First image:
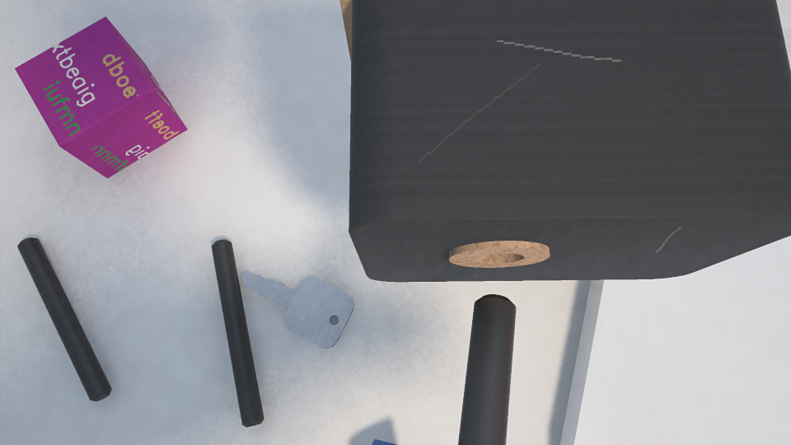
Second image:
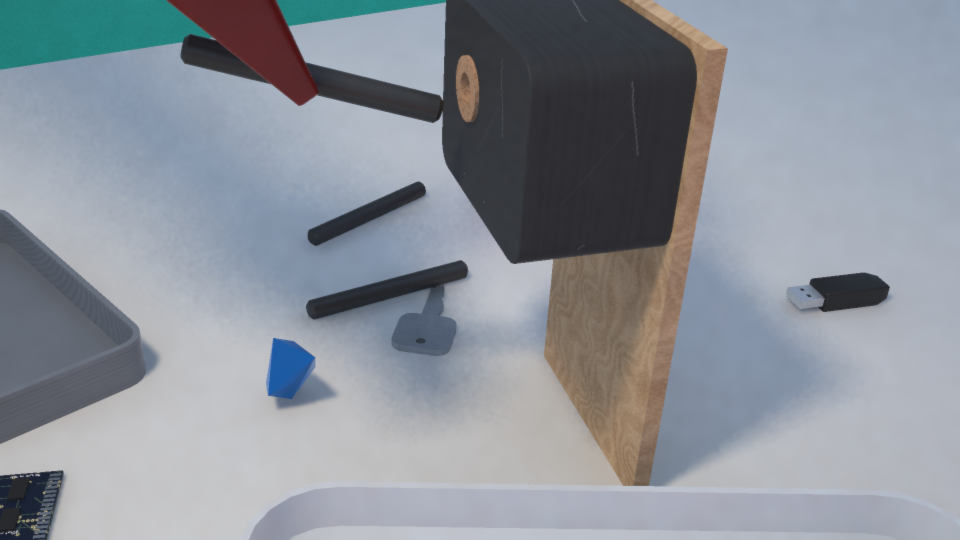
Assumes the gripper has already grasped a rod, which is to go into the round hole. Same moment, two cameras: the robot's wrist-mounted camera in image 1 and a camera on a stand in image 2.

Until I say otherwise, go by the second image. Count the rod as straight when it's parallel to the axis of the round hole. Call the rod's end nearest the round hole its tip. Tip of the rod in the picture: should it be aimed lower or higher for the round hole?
higher
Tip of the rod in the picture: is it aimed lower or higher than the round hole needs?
lower
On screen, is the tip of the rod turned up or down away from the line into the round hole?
down
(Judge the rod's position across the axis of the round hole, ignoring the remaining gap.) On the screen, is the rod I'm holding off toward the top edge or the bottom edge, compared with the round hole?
bottom
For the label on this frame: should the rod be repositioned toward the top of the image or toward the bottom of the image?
Top
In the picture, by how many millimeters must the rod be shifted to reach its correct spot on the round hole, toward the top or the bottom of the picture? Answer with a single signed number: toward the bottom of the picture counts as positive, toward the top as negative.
-6 mm
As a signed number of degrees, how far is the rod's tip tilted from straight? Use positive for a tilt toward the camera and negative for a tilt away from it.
+4°
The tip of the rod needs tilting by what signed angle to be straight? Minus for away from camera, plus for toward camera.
-4°
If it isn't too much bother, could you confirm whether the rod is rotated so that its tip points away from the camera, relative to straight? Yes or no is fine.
No
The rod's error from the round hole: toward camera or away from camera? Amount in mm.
Away from camera, 2 mm.
